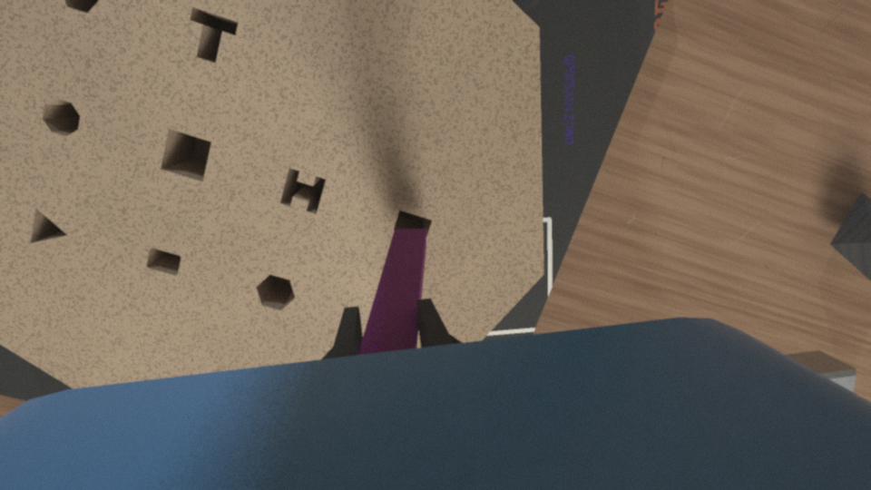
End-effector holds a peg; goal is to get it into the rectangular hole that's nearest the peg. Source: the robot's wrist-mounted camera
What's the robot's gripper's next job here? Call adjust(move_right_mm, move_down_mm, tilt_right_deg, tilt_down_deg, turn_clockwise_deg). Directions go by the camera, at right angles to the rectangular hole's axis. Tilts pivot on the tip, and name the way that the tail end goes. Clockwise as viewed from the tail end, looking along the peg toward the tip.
adjust(0.8, -2.5, 4, -4, 19)
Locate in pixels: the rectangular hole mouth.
(412, 224)
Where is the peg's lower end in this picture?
(410, 237)
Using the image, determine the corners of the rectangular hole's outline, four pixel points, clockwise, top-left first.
(399, 210), (432, 220), (425, 239), (393, 229)
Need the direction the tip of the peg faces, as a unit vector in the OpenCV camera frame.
[0.01, -0.33, 0.94]
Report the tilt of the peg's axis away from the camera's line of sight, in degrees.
18.9°
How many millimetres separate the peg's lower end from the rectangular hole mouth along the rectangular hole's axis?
Hard to tell from nearly end-on: about 4 to 22 mm. A look from the side would settle it.
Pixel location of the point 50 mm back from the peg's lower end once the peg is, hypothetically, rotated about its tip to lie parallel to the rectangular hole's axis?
(414, 294)
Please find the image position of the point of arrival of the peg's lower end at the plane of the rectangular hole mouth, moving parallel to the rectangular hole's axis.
(410, 232)
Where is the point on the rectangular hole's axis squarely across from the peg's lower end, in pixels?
(413, 229)
